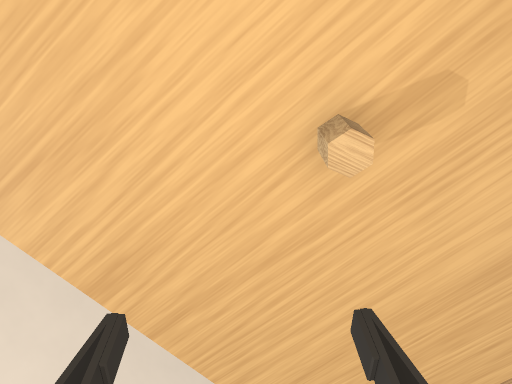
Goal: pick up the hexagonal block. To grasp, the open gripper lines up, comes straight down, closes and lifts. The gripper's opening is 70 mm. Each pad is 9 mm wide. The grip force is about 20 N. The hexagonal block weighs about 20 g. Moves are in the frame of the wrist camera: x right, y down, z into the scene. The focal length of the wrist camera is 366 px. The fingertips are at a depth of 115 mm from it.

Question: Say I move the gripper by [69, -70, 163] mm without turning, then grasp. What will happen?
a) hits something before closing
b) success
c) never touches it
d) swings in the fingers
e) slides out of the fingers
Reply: b

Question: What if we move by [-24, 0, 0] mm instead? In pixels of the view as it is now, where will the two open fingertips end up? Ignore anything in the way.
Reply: [50, 325] and [276, 321]
